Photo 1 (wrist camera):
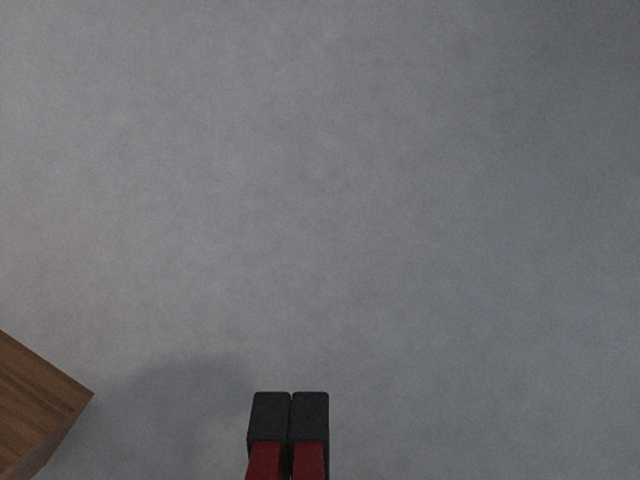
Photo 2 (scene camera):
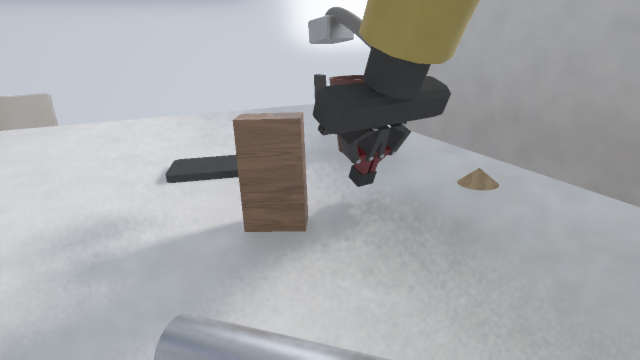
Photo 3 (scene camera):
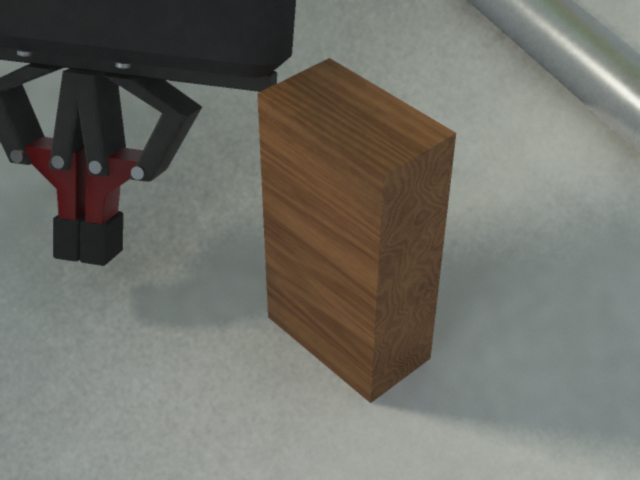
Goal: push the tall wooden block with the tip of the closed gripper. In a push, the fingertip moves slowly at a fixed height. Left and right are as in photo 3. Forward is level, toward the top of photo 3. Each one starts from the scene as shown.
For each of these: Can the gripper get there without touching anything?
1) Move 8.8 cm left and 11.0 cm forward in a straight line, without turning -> Yes
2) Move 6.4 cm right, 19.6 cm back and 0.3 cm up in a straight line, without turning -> No
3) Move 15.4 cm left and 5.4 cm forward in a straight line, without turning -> Yes
